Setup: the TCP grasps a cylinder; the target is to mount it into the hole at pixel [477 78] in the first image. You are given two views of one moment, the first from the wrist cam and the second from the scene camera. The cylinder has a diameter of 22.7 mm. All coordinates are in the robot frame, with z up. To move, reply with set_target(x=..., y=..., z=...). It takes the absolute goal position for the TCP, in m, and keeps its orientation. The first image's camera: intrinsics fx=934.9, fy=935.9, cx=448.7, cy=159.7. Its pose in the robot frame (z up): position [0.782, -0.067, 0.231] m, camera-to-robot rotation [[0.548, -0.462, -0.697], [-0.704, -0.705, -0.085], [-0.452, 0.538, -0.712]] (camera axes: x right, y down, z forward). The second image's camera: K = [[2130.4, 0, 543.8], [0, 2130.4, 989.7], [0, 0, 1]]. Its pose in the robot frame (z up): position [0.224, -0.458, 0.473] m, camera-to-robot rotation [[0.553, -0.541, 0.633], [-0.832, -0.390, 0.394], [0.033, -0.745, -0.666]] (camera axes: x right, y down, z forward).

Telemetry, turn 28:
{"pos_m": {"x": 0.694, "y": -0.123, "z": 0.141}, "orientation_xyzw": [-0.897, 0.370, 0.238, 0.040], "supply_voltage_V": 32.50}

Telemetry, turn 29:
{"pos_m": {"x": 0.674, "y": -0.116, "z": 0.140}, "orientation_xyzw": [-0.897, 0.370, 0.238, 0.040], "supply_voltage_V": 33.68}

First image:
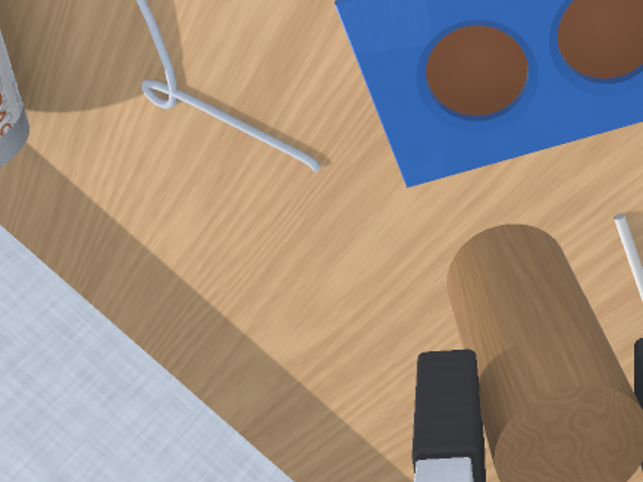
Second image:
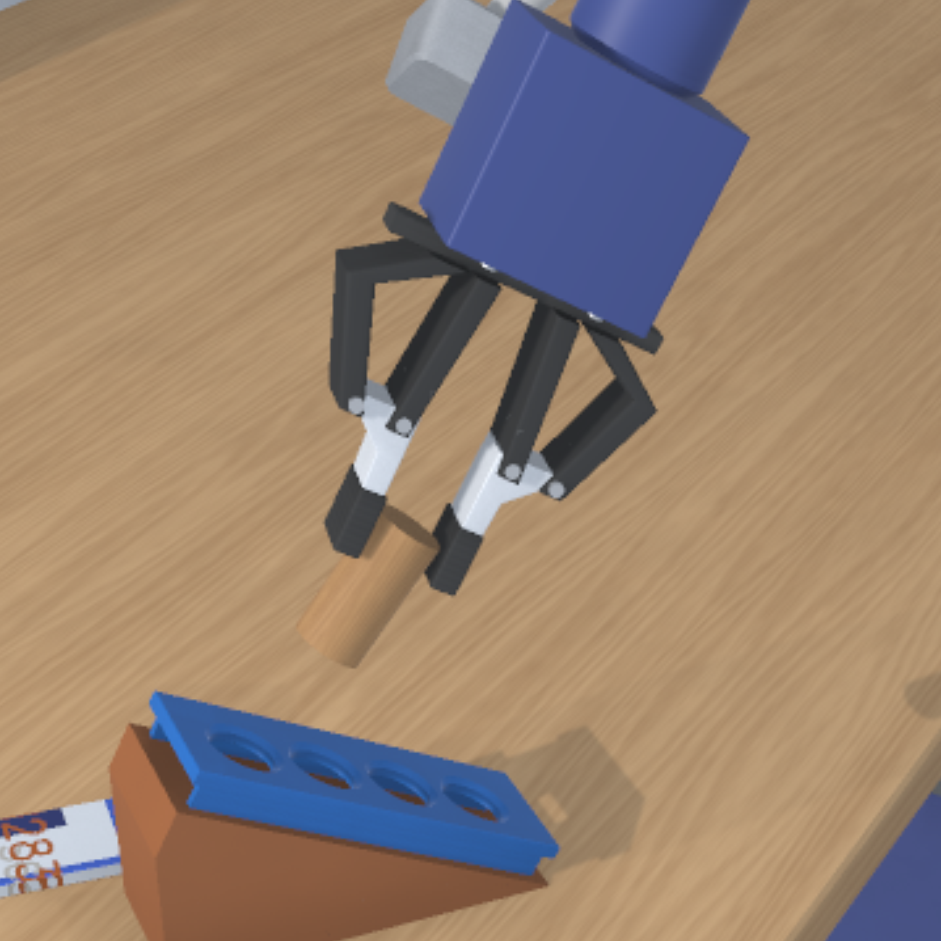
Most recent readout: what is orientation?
[-0.897, 0.370, 0.238, 0.040]
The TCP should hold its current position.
set_target(x=0.674, y=-0.116, z=0.140)
